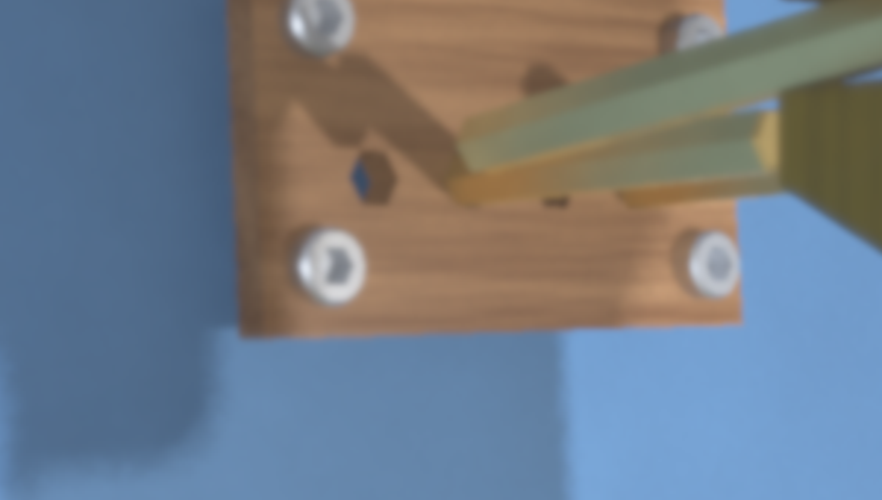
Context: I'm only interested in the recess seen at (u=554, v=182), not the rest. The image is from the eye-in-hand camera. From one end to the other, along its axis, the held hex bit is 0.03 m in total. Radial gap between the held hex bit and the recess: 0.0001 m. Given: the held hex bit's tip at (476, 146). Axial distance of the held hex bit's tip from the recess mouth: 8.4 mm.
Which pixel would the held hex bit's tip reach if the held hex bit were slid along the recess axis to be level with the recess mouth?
(390, 160)
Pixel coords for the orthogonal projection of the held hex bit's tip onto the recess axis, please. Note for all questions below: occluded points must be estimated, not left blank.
(648, 171)
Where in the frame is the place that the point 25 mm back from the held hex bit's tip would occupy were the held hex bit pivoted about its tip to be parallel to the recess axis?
(846, 88)
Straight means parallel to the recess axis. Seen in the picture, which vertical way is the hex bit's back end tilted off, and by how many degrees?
Up, 6°
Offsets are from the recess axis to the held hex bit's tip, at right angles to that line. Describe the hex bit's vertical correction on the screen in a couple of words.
Move it down
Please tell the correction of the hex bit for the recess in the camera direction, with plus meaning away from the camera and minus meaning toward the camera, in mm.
+17.6 mm
